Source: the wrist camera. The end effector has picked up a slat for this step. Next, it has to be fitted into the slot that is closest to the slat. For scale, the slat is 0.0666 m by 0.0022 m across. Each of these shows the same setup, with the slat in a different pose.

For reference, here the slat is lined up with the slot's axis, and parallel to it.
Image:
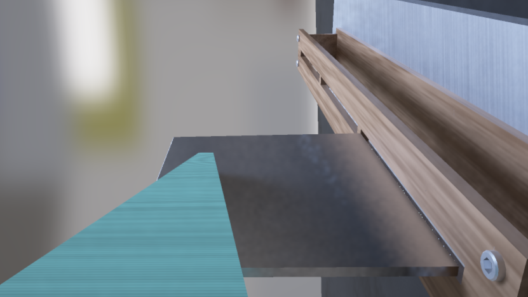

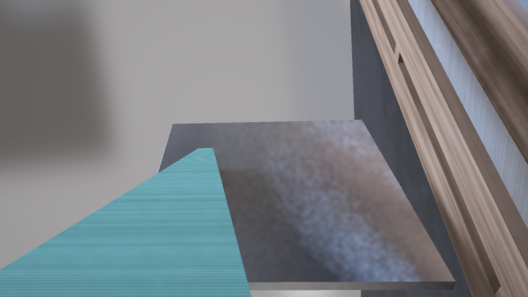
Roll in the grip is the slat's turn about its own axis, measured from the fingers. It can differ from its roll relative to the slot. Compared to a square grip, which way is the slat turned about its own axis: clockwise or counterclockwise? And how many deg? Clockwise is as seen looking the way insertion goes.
7° clockwise
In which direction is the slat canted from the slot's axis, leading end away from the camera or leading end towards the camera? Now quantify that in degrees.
7° away
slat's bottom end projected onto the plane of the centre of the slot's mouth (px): (433, 178)

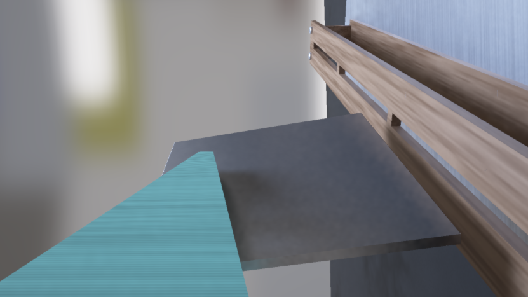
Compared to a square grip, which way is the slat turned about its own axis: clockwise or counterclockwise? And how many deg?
0°
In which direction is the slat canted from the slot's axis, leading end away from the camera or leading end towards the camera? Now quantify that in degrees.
4° towards
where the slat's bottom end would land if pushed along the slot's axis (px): (427, 158)

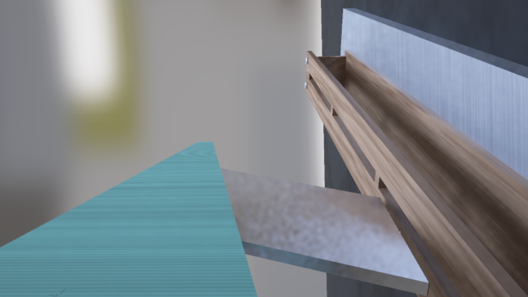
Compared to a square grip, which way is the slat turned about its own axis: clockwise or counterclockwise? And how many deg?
18° counterclockwise
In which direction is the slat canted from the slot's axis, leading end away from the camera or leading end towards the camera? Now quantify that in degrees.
8° towards
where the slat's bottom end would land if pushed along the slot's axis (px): (431, 230)

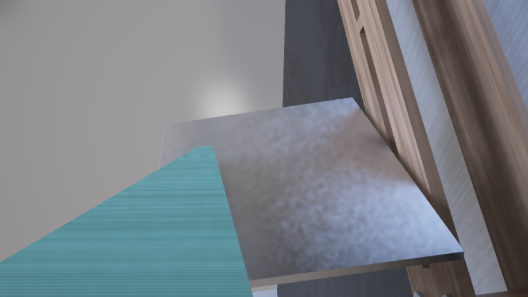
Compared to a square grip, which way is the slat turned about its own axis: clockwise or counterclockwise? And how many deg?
10° clockwise
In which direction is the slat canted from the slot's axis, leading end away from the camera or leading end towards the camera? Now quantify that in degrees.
1° towards
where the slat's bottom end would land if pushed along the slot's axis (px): (402, 156)

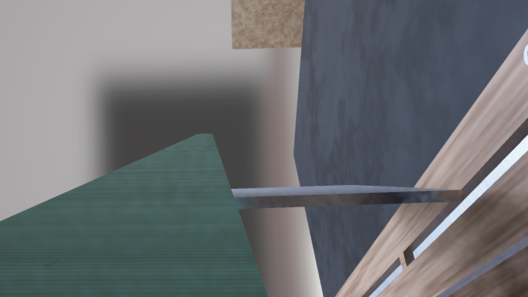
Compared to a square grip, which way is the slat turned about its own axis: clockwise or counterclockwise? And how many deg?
28° counterclockwise
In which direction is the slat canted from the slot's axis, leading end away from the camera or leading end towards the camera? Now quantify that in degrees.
2° away
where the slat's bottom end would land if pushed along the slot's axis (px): (423, 190)

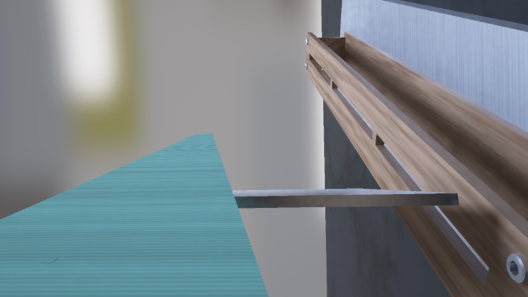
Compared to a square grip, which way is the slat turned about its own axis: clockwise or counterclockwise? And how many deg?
28° counterclockwise
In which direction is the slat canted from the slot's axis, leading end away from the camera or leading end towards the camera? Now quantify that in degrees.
0°
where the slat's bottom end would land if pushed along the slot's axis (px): (419, 194)

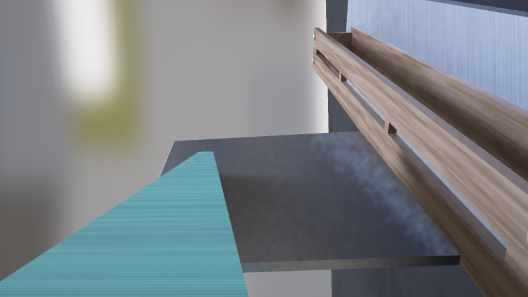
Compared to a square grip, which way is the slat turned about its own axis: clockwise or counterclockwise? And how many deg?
1° counterclockwise
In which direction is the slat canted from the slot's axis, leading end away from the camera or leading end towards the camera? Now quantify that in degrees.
1° towards
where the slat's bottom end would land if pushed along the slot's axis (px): (442, 177)
